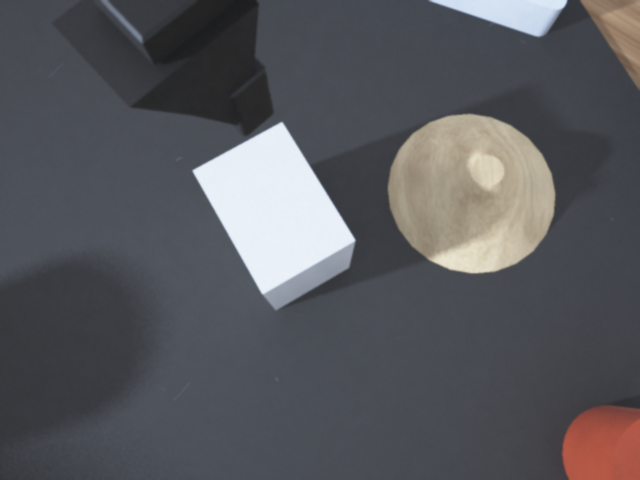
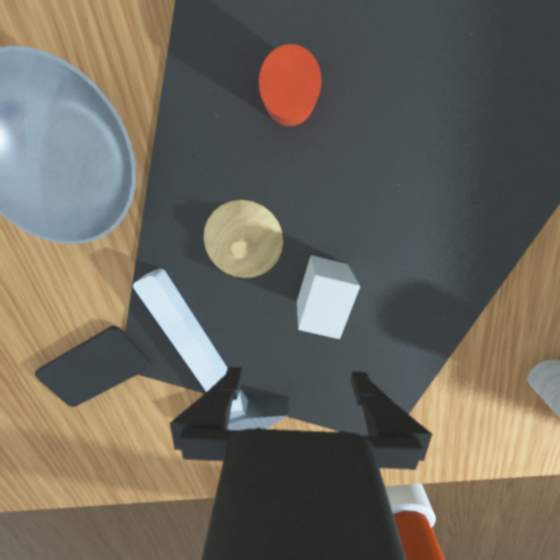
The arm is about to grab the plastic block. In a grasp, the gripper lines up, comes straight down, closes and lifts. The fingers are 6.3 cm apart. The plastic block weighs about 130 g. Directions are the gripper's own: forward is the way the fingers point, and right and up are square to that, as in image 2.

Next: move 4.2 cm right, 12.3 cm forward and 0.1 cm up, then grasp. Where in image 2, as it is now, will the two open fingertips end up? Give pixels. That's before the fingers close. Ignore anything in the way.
(304, 287) and (368, 289)

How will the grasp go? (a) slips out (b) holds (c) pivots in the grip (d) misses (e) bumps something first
b

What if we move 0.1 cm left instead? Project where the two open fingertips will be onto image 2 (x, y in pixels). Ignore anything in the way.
(240, 372) and (348, 376)

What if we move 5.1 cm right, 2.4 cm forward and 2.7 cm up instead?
(328, 314) and (431, 318)

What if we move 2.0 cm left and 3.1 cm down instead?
(213, 409) and (313, 414)

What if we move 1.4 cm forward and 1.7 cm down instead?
(246, 378) and (343, 381)
